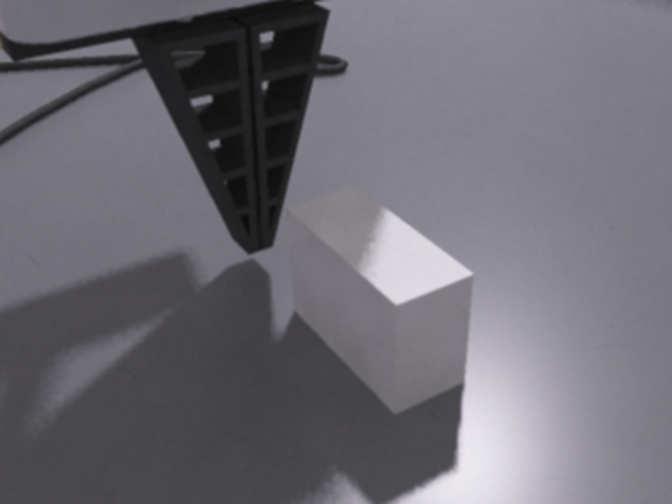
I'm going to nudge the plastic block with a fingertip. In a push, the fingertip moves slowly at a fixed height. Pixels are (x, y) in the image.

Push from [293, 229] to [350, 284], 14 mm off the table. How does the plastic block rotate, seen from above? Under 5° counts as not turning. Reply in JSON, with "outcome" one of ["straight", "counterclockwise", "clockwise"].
{"outcome": "straight"}
